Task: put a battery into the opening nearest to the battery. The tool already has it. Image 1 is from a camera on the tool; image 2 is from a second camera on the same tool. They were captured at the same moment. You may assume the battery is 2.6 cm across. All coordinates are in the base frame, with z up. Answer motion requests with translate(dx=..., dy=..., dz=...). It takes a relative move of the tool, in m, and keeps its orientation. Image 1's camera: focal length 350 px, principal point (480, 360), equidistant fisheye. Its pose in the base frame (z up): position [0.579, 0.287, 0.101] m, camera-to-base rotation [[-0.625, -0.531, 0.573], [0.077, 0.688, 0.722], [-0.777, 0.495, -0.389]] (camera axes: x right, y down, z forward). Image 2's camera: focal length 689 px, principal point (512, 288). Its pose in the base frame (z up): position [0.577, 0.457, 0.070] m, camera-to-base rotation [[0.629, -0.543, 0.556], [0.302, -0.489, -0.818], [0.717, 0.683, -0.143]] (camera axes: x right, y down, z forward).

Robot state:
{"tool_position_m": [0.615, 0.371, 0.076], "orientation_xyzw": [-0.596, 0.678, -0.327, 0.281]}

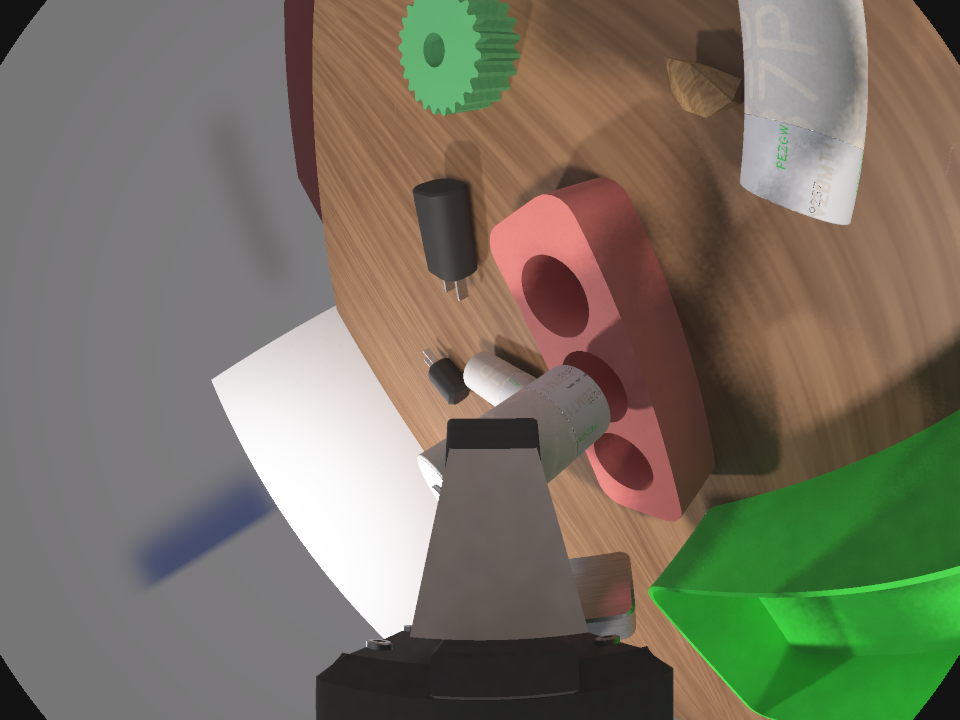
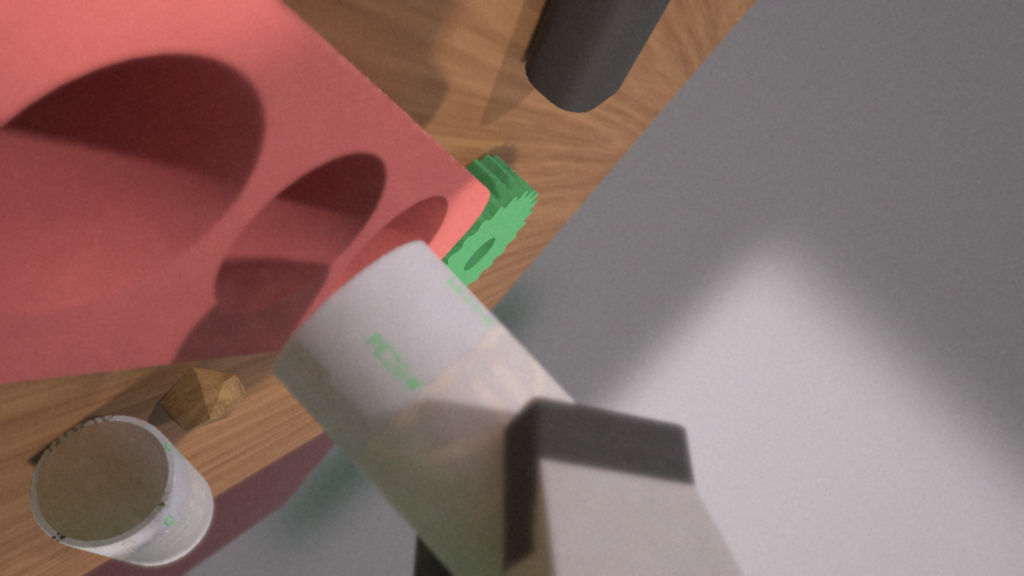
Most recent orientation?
[-0.596, 0.678, -0.327, 0.281]
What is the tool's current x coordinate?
0.615
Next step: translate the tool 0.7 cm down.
translate(dx=0.000, dy=0.000, dz=-0.007)
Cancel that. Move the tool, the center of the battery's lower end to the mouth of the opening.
translate(dx=0.001, dy=0.003, dz=-0.010)
